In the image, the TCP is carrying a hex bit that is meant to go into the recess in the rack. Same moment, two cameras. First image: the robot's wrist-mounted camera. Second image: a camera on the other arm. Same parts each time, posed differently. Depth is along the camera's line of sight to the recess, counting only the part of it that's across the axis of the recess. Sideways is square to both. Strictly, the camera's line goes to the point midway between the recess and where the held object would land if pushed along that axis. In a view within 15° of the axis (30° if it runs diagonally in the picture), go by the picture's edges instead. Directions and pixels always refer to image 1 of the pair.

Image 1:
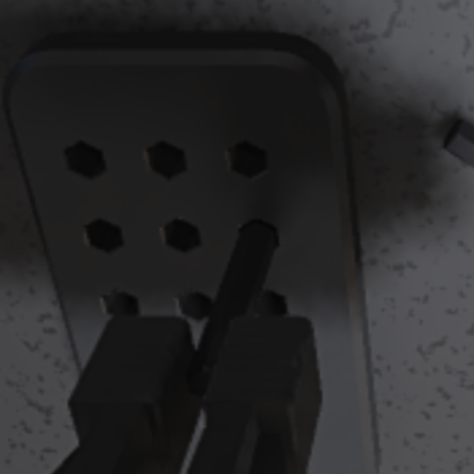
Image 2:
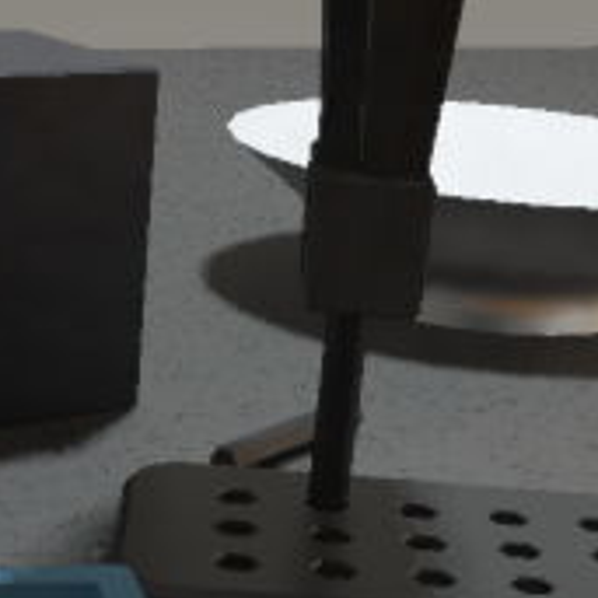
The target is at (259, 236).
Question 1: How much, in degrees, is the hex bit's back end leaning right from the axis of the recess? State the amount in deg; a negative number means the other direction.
0.0

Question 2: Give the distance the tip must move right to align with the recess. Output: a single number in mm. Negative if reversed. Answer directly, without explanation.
0

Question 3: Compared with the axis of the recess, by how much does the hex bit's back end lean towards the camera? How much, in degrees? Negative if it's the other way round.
0.0
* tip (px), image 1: (258, 237)

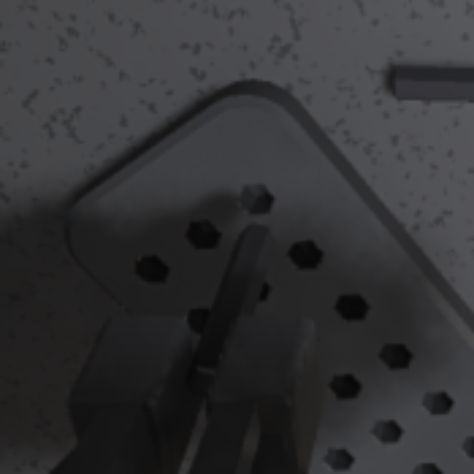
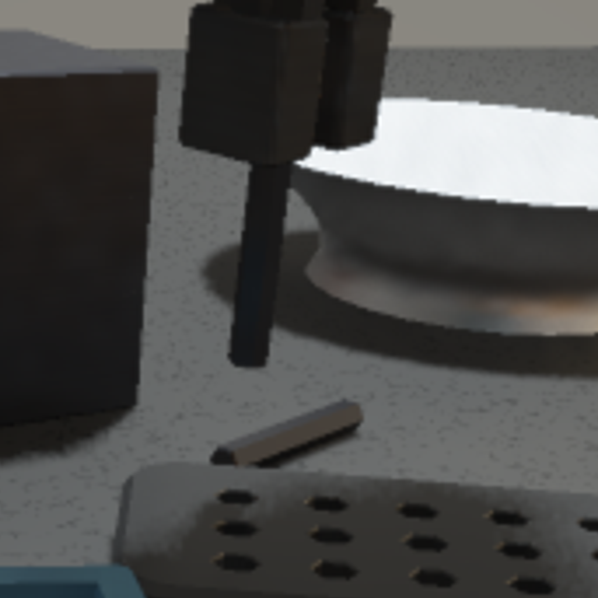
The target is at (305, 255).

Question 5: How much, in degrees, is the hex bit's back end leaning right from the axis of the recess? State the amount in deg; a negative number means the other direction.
0.0

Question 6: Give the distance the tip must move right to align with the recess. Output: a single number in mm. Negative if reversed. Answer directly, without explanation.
7

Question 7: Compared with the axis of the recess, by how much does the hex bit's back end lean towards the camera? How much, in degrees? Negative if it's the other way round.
-2.6
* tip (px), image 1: (258, 237)

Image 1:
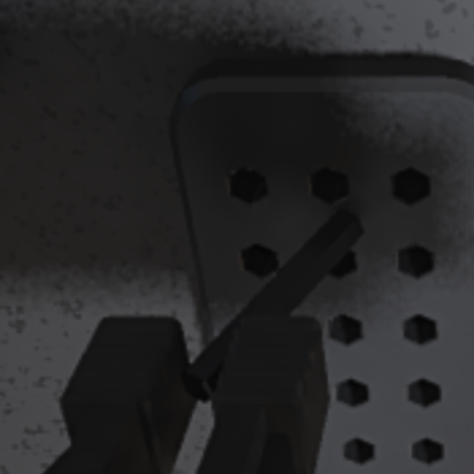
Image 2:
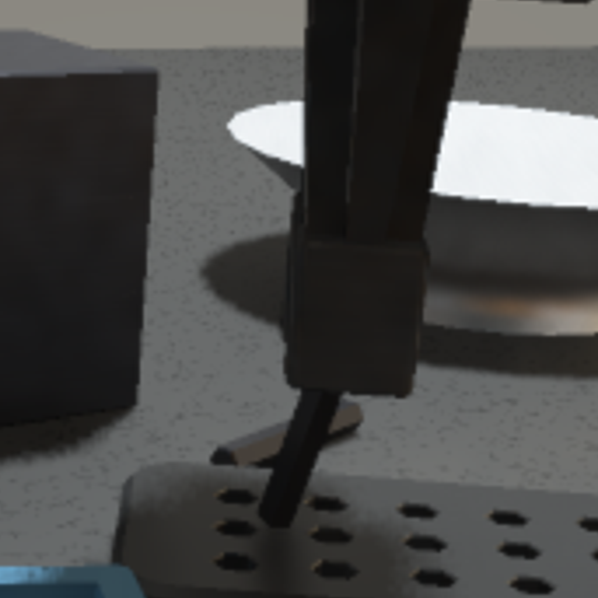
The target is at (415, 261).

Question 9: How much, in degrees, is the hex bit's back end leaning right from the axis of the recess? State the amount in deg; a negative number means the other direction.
-23.8

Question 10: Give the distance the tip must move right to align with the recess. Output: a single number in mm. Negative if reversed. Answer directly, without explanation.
9

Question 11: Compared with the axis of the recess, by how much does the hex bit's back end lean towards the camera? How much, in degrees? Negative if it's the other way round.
-16.0
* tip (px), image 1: (349, 222)

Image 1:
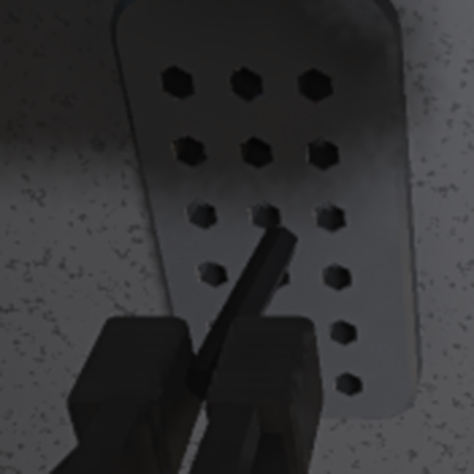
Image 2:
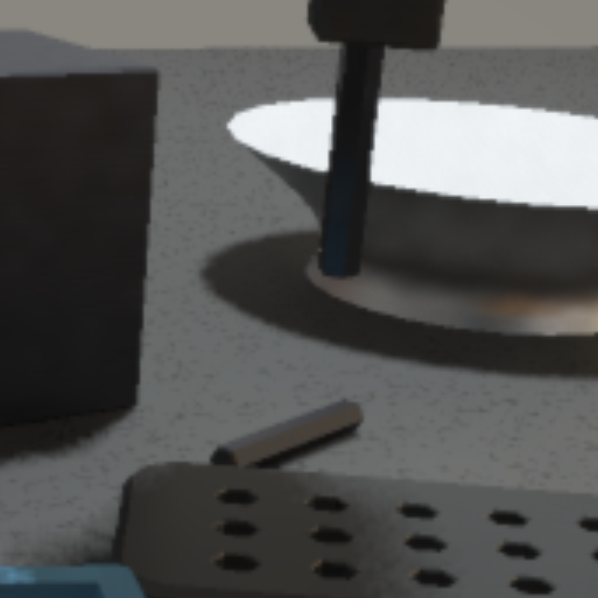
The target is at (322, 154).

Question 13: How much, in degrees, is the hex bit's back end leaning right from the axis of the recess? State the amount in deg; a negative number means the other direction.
-3.0

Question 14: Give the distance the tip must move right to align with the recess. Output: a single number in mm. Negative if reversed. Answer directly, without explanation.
1
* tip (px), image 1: (281, 239)

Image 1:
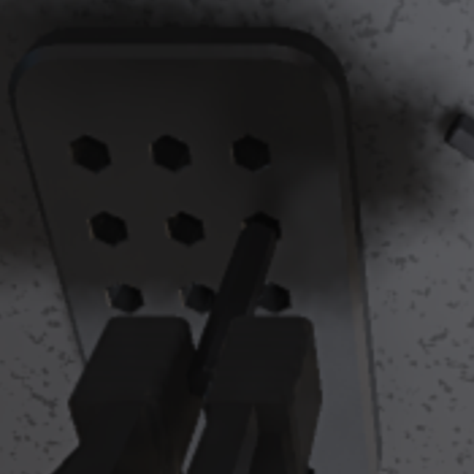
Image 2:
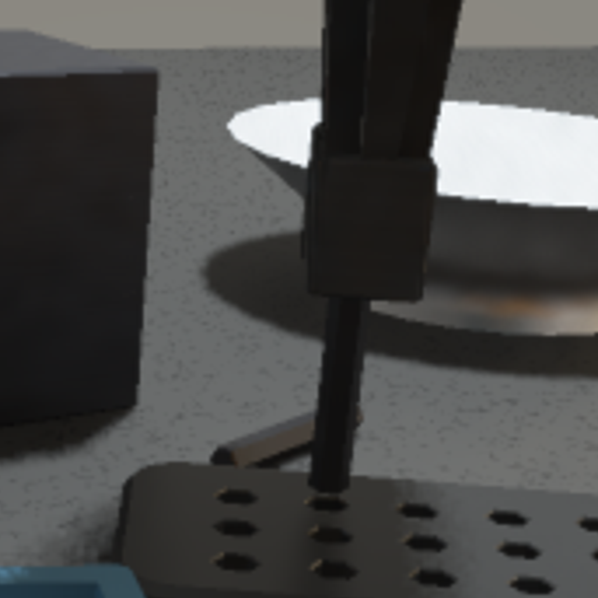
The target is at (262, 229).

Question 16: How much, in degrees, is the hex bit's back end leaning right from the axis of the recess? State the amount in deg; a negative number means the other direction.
-0.1

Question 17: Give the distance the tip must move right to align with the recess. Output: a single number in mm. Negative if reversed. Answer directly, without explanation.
0

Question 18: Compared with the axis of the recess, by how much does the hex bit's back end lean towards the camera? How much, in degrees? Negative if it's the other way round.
-0.1
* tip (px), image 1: (259, 237)
